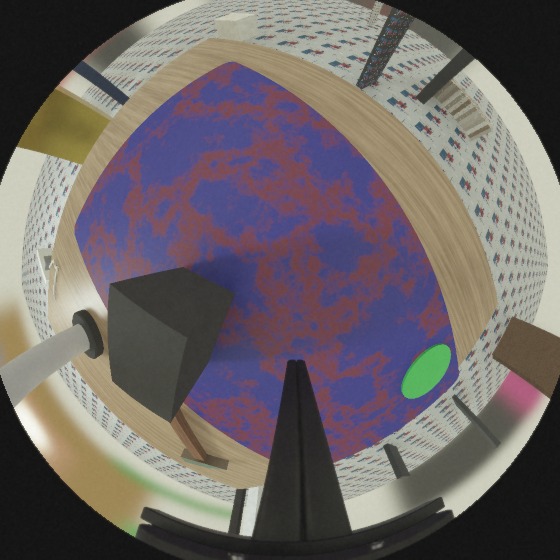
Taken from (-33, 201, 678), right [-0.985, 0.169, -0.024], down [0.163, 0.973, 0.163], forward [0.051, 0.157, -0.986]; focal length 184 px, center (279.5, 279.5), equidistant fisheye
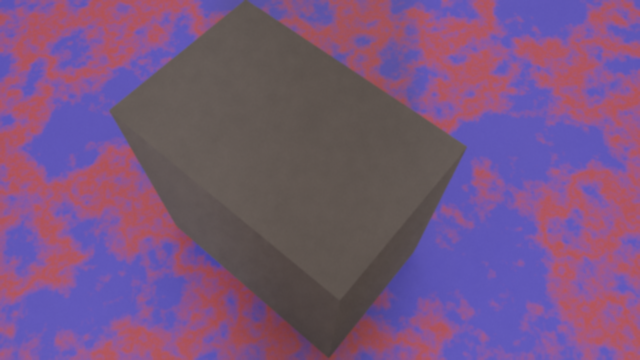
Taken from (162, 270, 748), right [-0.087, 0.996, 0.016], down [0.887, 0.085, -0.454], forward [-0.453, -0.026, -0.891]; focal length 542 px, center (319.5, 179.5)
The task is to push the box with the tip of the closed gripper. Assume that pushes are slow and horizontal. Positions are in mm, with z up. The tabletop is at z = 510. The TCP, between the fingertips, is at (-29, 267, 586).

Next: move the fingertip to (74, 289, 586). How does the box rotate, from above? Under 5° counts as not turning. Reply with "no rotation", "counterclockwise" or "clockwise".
clockwise
